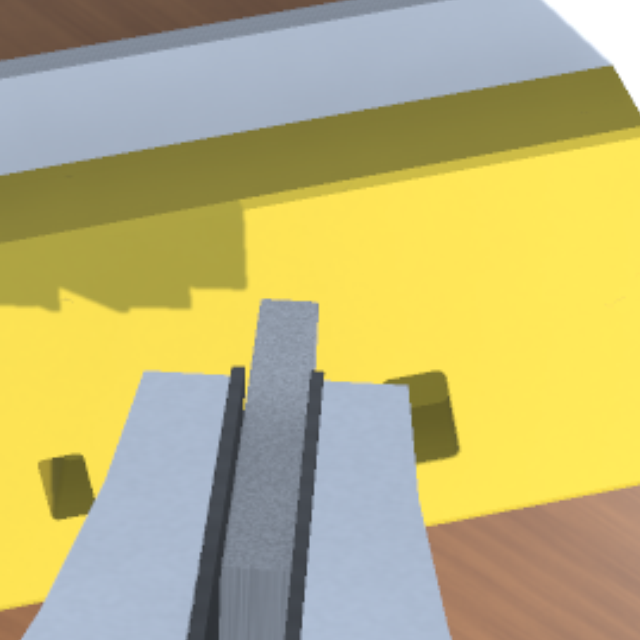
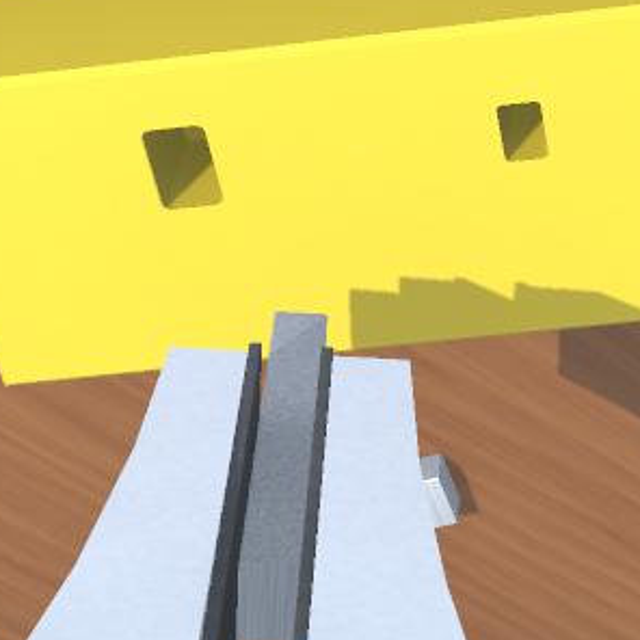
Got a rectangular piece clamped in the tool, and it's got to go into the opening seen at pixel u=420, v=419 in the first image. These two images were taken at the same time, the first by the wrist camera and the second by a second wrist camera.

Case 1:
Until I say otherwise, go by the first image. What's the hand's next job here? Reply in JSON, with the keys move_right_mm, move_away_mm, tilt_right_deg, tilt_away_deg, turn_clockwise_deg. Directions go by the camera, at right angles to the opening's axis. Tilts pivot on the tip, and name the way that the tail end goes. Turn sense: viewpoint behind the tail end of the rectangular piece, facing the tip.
{"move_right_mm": 10.1, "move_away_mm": 12.5, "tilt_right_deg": 4, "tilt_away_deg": -7, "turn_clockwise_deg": -14}
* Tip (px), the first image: [288, 340]
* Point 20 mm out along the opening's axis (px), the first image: [436, 522]
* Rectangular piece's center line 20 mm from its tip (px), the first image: [271, 476]
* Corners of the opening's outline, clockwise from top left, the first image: [379, 381], [444, 369], [460, 455], [396, 467]
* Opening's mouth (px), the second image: [183, 169]
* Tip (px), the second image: [299, 348]
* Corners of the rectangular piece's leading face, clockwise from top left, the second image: [274, 311], [327, 314], [323, 385], [271, 382]
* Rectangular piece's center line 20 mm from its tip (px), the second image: [284, 475]
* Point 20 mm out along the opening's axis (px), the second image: [140, 301]
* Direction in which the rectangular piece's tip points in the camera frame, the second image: [-0.07, -0.47, 0.88]
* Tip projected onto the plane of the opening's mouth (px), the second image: [313, 281]
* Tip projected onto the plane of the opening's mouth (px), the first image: [287, 295]

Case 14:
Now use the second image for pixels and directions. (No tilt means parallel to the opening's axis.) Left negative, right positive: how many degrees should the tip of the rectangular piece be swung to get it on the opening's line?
2°

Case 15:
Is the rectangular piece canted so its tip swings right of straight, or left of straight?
Left
